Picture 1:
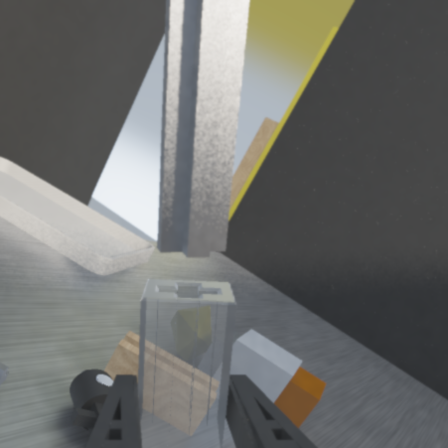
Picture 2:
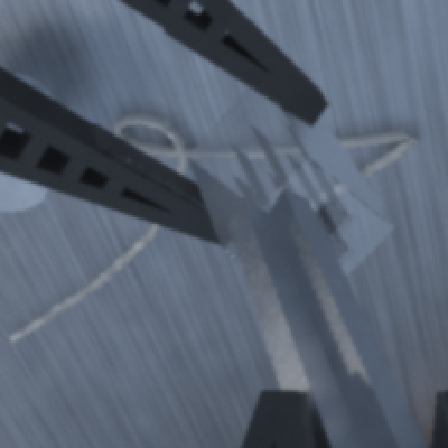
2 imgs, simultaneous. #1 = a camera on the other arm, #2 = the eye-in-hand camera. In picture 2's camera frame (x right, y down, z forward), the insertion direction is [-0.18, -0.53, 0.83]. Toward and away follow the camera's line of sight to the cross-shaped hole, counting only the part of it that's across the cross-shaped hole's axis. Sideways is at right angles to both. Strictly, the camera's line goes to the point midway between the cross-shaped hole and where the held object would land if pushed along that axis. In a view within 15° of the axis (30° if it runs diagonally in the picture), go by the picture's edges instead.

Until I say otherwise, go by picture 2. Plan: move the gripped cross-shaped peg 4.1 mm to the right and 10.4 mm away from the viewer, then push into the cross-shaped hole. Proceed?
Not yet. Swing the gripped cross-shaped peg's tail end 4 degrees away from the viewer, pivoting on its tip. Roll it 13 degrees clockwise, as seen from its tail end. Then make that move, and guide it straight in.

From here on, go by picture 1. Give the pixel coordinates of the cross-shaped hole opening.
(188, 289)

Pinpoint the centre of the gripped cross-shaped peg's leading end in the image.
(190, 249)

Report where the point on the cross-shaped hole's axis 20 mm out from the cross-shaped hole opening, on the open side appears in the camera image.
(194, 192)

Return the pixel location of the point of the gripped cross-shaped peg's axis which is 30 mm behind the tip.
(202, 66)

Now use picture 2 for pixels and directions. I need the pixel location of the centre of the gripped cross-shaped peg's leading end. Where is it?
(274, 230)

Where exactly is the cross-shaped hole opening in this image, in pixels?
(311, 240)

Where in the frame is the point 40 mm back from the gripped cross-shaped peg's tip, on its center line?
(334, 384)

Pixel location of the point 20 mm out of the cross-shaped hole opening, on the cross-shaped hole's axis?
(346, 308)

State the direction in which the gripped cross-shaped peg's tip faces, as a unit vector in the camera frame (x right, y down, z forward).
[-0.13, -0.50, 0.86]

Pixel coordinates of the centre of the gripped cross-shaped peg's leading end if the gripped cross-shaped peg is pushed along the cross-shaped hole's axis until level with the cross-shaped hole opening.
(258, 197)

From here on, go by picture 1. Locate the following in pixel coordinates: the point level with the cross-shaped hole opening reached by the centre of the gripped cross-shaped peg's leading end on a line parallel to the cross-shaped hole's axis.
(187, 303)
